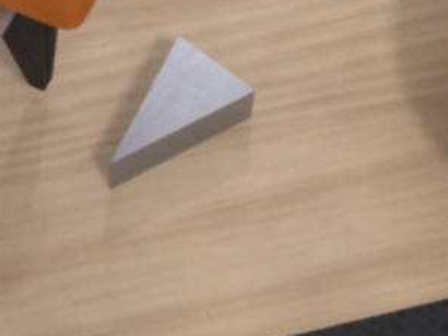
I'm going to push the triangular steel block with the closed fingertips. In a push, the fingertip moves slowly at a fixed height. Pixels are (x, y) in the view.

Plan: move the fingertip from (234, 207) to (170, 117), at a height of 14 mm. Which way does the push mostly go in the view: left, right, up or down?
up

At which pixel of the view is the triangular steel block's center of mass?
(181, 109)

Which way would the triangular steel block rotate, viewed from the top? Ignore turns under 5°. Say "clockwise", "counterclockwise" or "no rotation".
clockwise
